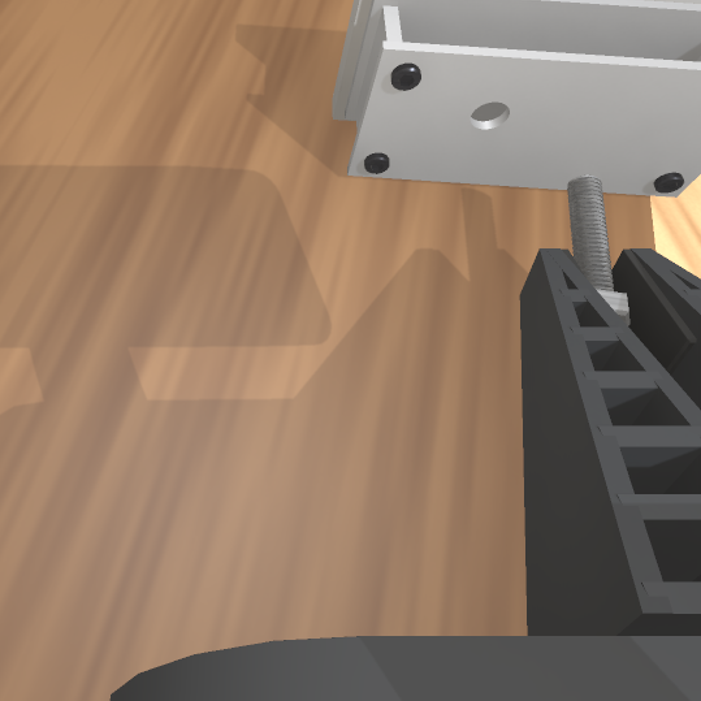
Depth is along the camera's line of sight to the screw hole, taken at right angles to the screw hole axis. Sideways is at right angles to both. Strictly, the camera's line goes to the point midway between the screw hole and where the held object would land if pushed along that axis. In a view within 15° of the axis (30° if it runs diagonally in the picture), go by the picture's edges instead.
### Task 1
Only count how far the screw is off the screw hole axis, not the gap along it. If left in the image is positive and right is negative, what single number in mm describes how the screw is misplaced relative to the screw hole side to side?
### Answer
-13 mm
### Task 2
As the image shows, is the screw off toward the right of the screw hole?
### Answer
Yes
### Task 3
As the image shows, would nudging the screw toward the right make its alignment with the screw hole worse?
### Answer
Yes
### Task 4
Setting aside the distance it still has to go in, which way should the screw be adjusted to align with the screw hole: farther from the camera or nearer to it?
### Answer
Nearer
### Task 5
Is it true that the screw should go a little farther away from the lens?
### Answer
No
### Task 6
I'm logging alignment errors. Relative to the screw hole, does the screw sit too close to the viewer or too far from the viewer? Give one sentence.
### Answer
It sits too far from the viewer.
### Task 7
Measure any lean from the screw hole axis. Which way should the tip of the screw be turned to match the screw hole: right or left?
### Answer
Left
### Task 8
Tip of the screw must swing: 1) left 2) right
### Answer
1
